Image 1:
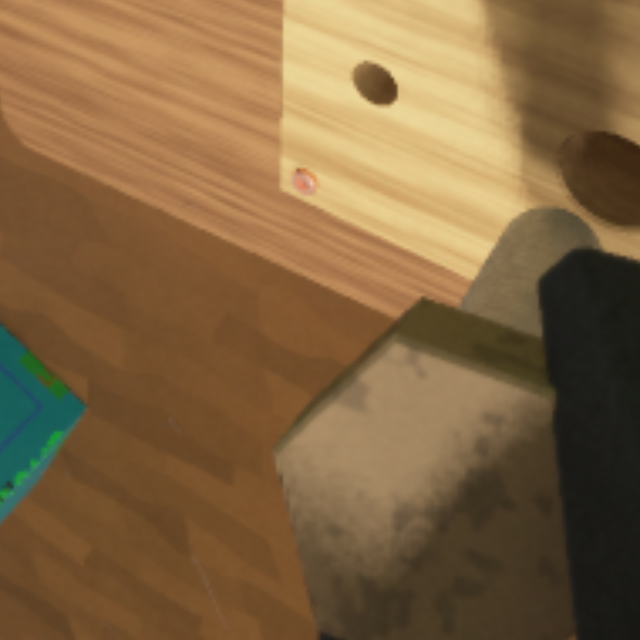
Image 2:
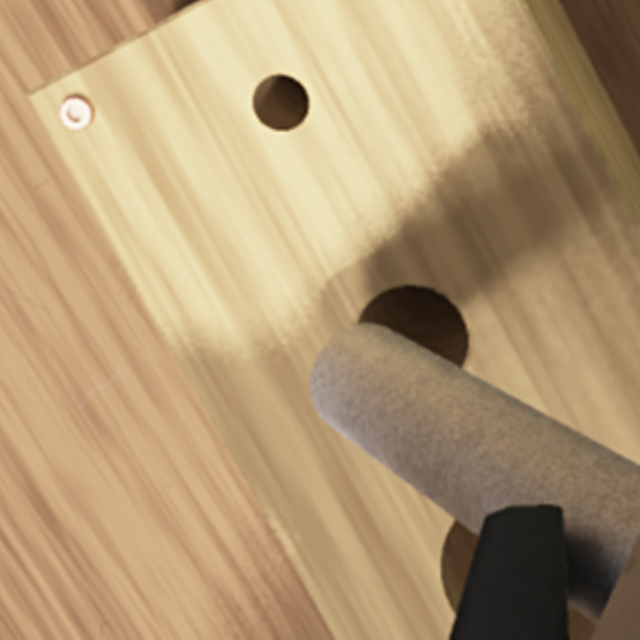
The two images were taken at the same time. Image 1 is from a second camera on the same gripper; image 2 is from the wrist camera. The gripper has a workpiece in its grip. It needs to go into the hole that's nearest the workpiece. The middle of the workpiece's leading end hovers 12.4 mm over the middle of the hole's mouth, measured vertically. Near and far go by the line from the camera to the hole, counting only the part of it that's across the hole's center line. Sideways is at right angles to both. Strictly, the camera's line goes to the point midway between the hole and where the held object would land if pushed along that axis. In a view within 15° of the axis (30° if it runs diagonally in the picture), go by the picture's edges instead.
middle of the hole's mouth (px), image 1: (612, 182)
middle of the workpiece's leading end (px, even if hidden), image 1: (551, 256)
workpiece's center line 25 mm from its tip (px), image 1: (529, 307)
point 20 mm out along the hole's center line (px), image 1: (551, 277)
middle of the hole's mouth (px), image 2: (411, 341)
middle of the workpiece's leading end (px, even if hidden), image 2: (355, 374)
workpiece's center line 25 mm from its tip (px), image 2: (450, 434)
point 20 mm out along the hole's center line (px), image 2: (390, 401)
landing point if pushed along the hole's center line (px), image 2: (370, 338)
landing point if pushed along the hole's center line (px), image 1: (588, 199)
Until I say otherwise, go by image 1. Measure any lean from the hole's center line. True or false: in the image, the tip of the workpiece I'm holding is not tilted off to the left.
False
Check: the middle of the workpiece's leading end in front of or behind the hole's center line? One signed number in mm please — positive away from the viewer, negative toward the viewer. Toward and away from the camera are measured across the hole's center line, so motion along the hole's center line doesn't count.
5
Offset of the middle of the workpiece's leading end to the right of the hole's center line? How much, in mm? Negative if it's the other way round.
-1
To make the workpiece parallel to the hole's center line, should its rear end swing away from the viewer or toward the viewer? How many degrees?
34 degrees away
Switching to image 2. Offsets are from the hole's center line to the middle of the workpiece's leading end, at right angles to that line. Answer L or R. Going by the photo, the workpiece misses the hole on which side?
L
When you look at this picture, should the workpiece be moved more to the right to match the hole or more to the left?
right
